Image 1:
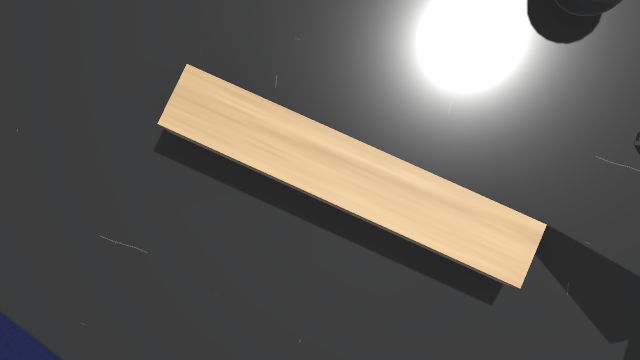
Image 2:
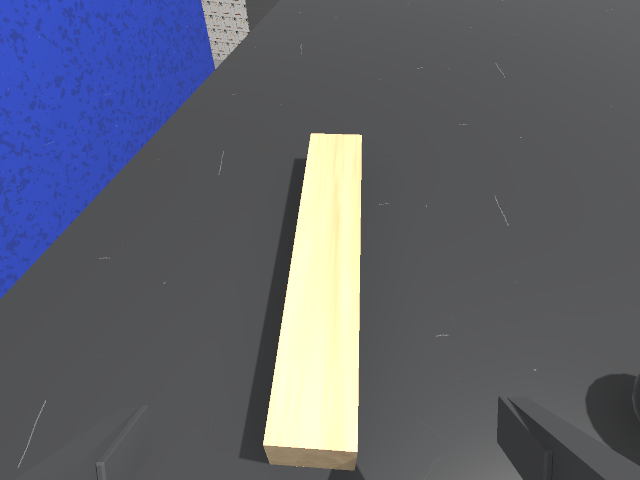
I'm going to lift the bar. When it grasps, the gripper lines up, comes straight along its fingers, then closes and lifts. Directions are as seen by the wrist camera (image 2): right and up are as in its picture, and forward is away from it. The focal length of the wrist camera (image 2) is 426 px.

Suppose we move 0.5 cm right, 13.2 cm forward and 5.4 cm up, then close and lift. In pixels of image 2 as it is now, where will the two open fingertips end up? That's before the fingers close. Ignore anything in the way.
(246, 238) and (412, 233)

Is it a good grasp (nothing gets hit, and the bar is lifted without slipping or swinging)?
Yes
